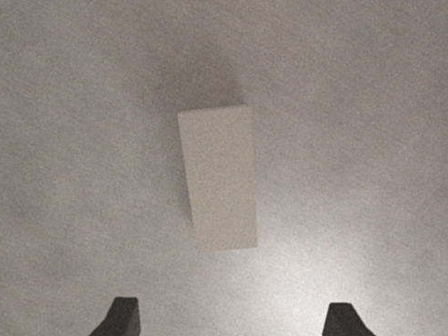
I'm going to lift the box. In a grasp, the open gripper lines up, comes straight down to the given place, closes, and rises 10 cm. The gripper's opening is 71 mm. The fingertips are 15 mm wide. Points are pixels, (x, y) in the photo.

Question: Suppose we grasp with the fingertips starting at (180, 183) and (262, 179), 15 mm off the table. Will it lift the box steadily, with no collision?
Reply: Yes
